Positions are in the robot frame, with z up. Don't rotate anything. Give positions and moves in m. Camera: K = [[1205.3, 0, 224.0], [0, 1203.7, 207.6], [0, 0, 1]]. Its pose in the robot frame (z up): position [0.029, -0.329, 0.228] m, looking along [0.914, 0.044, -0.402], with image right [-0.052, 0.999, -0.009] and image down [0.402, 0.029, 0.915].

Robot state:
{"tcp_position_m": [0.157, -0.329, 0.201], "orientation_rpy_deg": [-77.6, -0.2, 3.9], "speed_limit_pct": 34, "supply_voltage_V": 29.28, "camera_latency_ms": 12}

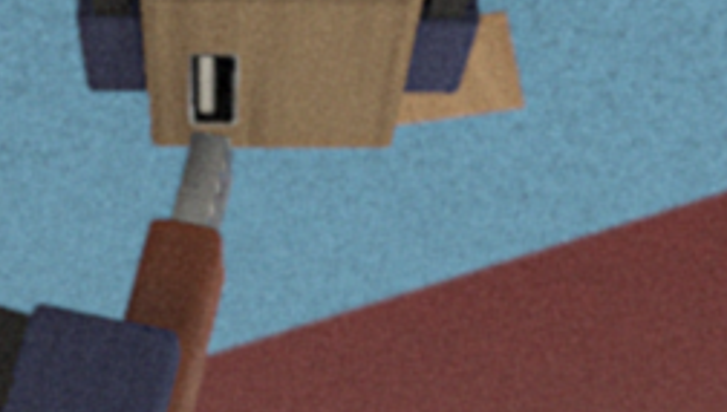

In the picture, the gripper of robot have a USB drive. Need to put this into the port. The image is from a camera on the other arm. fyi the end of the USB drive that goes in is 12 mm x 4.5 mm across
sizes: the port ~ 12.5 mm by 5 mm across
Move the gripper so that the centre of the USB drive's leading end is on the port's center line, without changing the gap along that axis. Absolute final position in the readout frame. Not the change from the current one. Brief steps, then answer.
Now at [0.157, -0.329, 0.201]
Move by [-0.005, 0.000, -0.001]
x: 0.157 - 0.005 = 0.152
y: -0.329 + 0.000 = -0.329
z: 0.201 - 0.001 = 0.200
Answer: [0.152, -0.329, 0.200]
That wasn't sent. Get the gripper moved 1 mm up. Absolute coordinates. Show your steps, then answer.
Now at [0.157, -0.329, 0.201]
Move by [0.000, 0.000, 0.001]
x: 0.157 + 0.000 = 0.157
y: -0.329 + 0.000 = -0.329
z: 0.201 + 0.001 = 0.202
Answer: [0.157, -0.329, 0.202]
